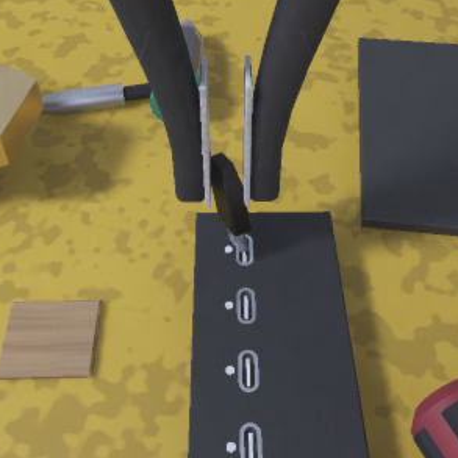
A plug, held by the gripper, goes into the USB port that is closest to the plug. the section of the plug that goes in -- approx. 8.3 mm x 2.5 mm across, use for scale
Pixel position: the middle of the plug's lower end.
(238, 244)
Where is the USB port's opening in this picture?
(244, 249)
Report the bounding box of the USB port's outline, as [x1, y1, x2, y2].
[238, 237, 250, 262]
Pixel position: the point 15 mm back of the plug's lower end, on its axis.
(229, 199)
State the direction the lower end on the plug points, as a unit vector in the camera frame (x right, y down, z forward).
[0.17, 0.82, 0.54]
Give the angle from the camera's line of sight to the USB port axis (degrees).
37
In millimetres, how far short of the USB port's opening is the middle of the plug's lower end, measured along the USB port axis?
3.1 mm
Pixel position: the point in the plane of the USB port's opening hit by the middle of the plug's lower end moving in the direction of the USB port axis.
(238, 251)
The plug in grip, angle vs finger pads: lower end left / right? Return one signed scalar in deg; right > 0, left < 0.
9
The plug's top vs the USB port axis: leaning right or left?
left
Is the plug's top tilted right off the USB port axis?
no
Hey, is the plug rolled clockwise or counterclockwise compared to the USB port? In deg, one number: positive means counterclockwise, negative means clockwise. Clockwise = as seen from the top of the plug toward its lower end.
26
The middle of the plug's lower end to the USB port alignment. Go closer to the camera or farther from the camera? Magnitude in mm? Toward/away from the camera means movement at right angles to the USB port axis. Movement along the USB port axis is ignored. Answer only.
0.4 mm farther
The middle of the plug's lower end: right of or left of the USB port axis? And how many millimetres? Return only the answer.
1.5 mm left
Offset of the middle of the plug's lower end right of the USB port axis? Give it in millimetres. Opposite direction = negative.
-1.5
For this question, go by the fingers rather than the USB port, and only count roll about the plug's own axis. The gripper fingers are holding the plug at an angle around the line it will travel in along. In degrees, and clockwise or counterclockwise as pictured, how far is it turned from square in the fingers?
25 degrees, counterclockwise
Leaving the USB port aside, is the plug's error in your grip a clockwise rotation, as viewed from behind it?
No
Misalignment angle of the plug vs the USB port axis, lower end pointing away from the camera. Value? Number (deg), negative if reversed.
-12
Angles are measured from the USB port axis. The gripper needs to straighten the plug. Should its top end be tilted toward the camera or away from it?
toward
